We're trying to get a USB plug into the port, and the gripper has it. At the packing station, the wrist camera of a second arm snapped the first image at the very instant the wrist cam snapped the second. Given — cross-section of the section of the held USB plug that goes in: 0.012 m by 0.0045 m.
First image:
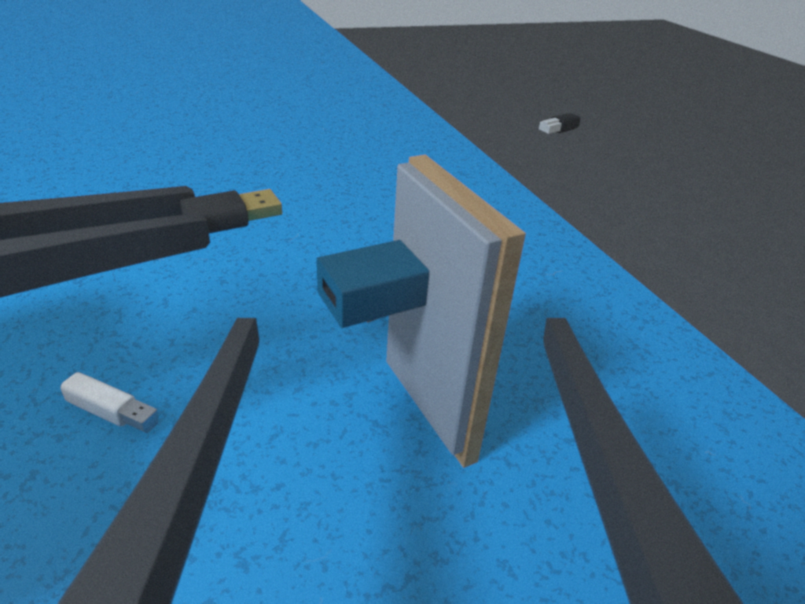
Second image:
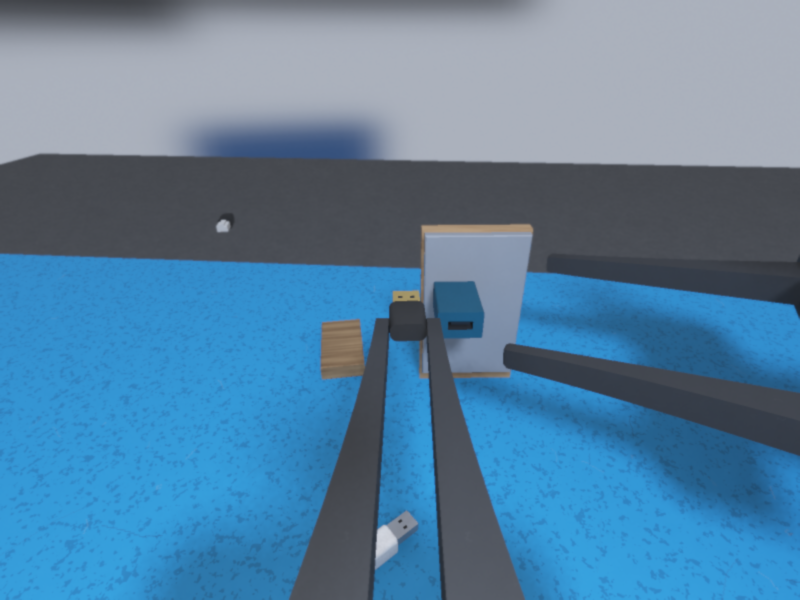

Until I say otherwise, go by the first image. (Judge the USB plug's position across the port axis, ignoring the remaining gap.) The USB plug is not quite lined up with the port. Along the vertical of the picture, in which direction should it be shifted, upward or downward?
Downward
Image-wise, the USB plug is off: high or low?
High
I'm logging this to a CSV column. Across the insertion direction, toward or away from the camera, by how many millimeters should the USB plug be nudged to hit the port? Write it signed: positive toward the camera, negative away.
10.7
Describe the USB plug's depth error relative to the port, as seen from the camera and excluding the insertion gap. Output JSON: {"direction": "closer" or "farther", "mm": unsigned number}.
{"direction": "farther", "mm": 10.7}
